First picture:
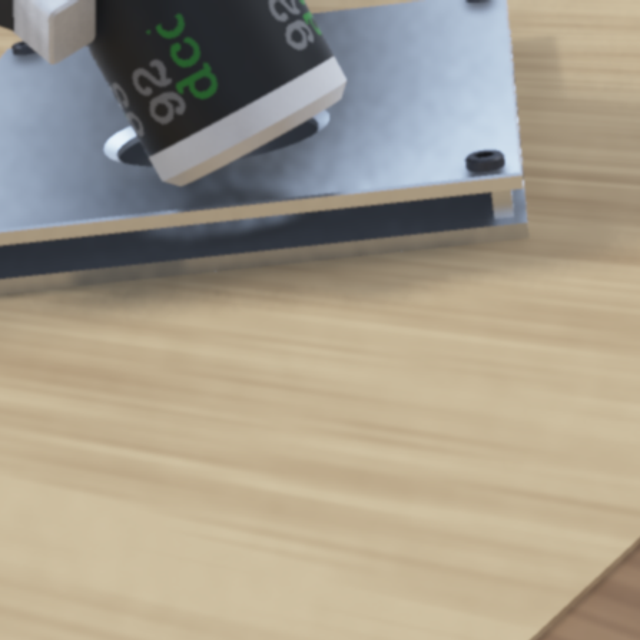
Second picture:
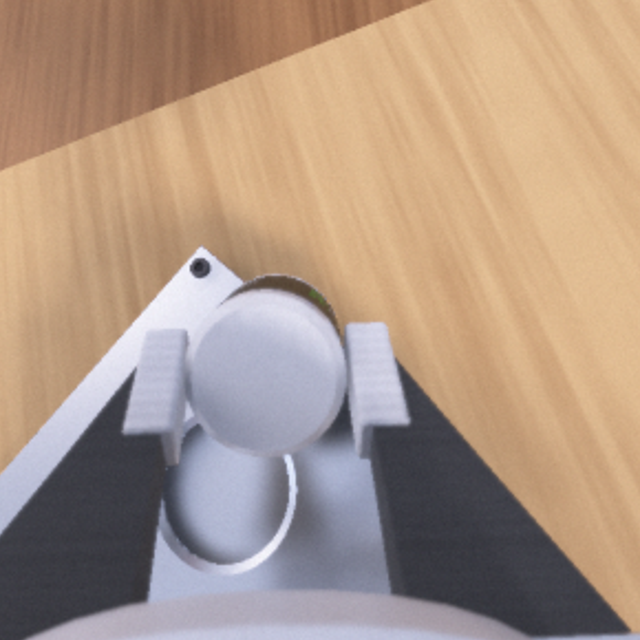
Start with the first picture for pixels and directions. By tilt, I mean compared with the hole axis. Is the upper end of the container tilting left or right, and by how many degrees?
Left, 20 degrees

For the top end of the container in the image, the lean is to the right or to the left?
left

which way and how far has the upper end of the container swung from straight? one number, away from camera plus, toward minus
+13°

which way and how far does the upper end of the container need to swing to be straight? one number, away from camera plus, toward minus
-13°

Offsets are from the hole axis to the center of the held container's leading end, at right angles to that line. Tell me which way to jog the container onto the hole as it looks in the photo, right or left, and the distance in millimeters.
Left, 7 millimeters

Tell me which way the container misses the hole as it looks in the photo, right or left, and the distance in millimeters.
Right, 7 millimeters

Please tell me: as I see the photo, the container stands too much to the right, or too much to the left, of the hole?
Too much to the right

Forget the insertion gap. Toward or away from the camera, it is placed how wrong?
Too much toward the camera
